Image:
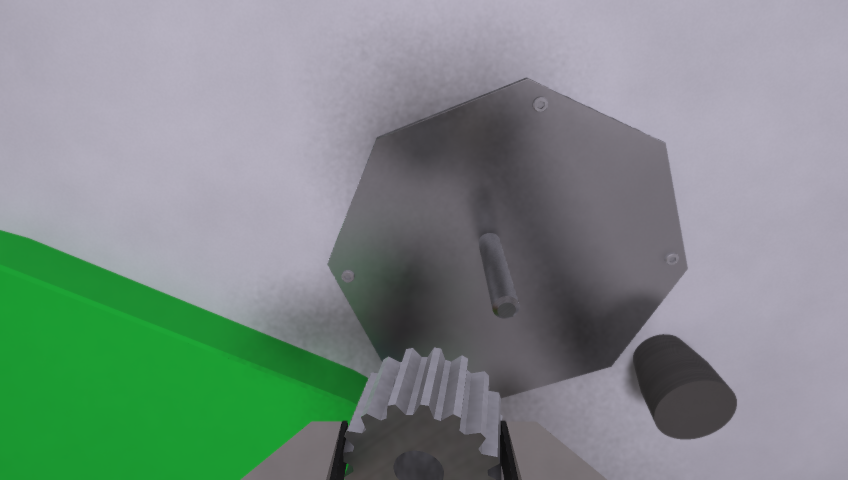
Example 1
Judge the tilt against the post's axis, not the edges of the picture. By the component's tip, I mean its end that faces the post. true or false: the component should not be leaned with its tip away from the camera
true
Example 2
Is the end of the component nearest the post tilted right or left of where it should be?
right
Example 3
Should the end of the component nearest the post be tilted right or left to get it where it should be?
left
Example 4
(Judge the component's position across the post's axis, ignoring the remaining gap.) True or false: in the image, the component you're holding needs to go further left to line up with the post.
False
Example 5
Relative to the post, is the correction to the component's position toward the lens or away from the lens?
Away from the lens
